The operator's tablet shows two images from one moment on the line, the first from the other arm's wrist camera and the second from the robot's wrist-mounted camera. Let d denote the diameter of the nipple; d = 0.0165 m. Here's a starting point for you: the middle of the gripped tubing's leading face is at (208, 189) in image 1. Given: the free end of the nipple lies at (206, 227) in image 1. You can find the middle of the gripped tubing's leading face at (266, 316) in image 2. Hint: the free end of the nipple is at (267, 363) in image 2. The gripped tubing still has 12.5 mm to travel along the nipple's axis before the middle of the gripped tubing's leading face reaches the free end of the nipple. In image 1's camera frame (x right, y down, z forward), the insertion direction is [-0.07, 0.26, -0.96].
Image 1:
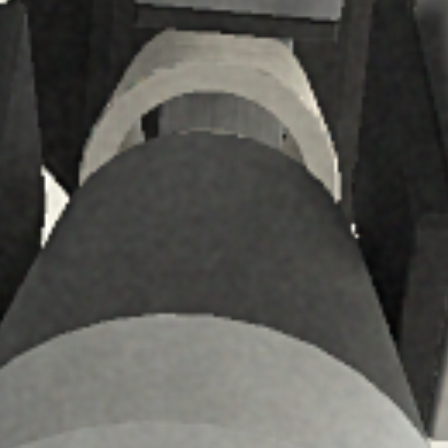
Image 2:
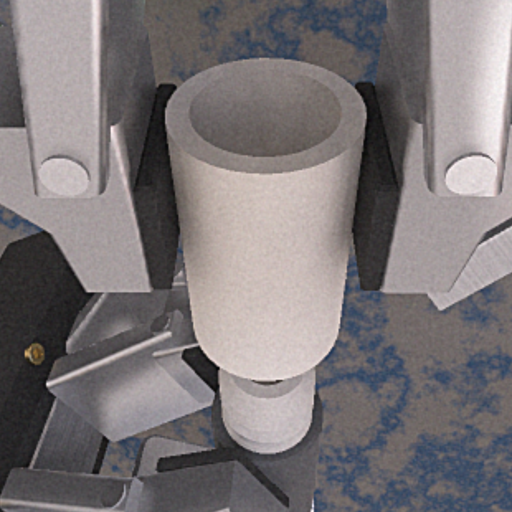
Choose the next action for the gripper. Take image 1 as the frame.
It's lined up and straight, so push it straight on.
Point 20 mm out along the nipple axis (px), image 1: (210, 172)
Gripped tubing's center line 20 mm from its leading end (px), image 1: (212, 145)
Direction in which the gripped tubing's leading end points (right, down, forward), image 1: [-0.07, 0.26, -0.96]
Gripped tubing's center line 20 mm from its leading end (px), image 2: (265, 223)
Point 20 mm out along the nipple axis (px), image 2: (266, 285)
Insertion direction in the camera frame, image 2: [0.02, 0.74, 0.68]
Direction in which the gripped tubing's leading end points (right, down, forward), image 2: [0.02, 0.74, 0.68]
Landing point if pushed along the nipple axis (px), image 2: (266, 362)
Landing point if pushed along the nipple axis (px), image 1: (205, 225)
